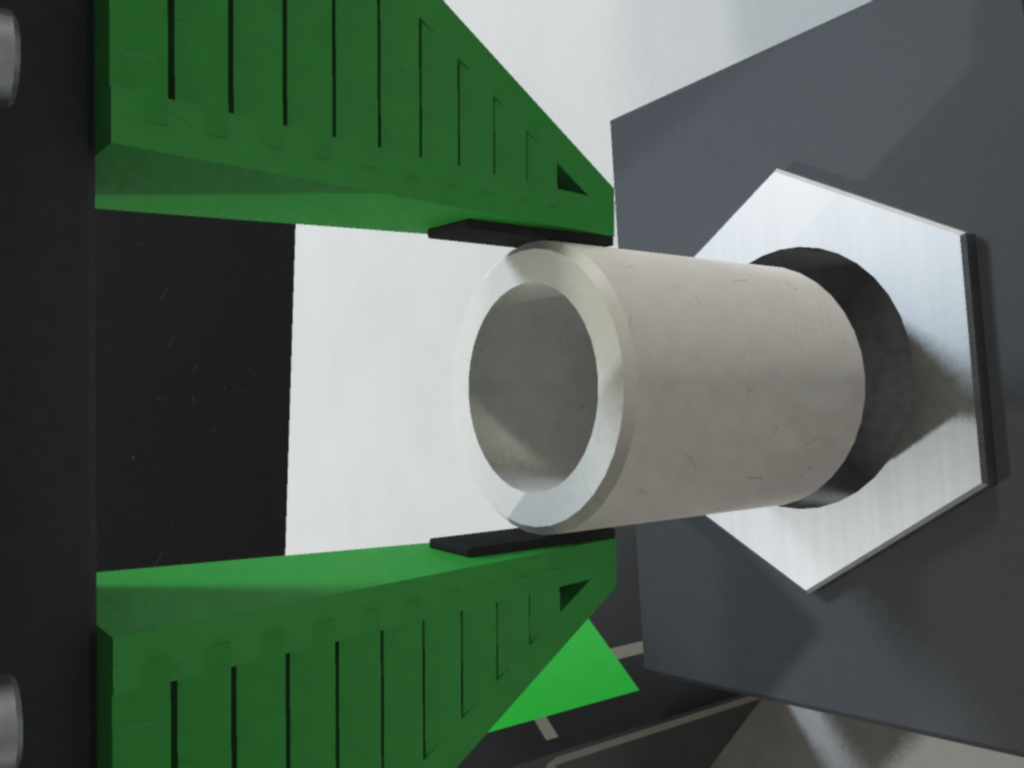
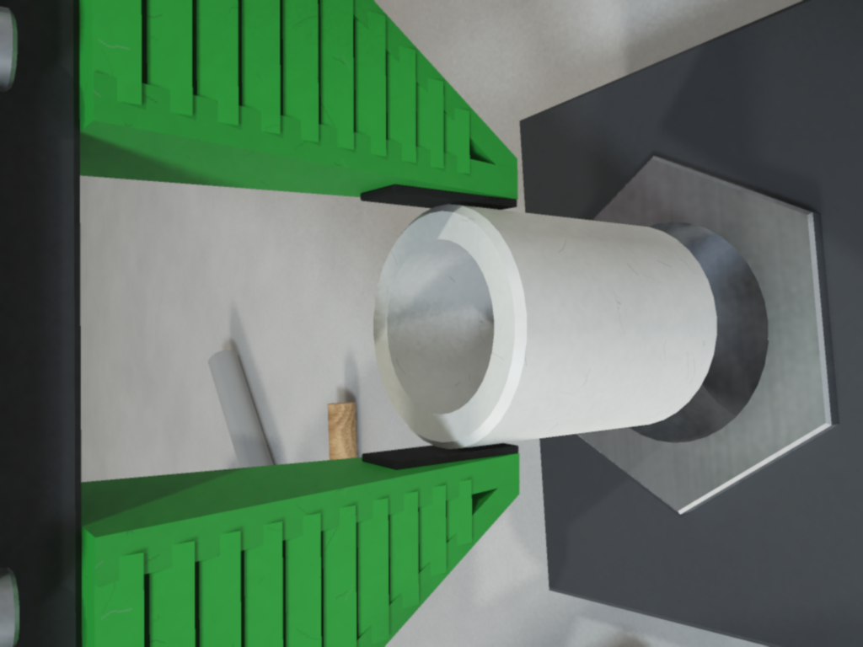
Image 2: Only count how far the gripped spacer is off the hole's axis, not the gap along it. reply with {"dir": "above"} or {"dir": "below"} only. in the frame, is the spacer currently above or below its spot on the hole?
{"dir": "above"}
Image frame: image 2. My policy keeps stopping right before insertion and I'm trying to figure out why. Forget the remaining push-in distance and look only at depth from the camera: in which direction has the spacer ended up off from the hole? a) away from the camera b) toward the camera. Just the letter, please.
a
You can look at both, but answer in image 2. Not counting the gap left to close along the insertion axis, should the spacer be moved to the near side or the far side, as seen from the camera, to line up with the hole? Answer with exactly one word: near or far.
near
